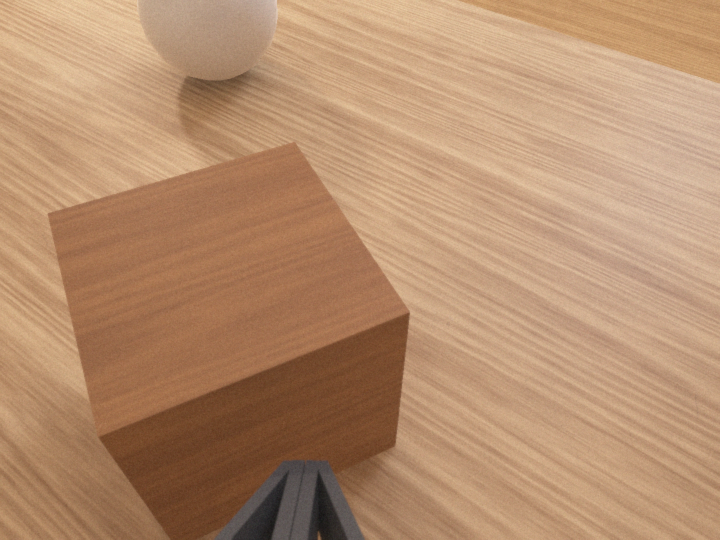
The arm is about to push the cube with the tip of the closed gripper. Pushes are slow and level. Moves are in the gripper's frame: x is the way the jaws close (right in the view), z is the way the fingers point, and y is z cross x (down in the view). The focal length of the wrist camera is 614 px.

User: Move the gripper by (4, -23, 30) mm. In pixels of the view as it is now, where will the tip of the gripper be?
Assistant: (333, 327)

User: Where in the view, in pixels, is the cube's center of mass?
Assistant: (237, 340)

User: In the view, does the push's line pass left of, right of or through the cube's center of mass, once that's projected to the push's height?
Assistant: Right of it

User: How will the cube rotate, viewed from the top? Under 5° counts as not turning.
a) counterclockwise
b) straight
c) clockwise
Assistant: a
